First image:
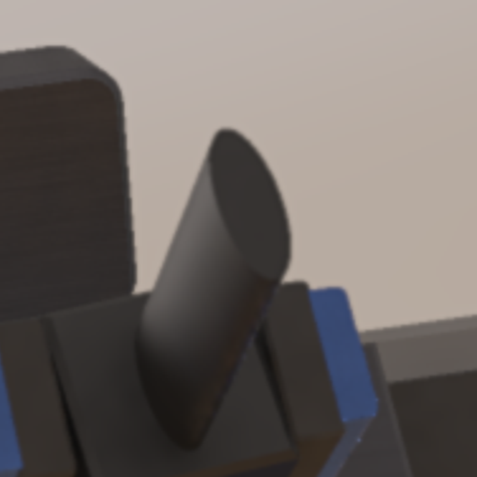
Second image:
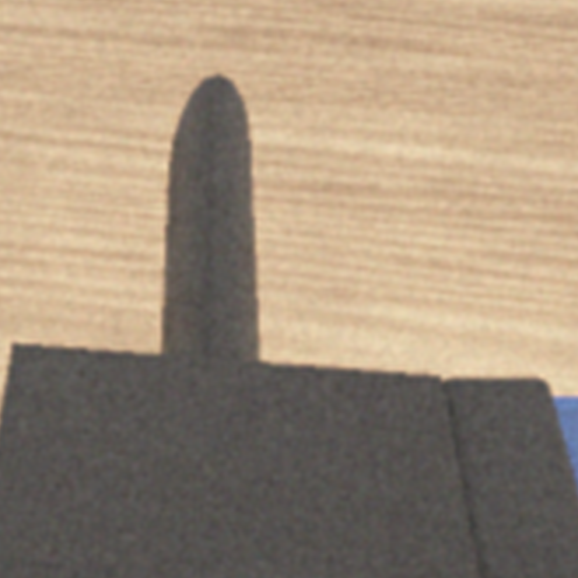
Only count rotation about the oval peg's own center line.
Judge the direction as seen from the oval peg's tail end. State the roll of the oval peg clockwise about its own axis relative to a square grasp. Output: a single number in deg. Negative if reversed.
5
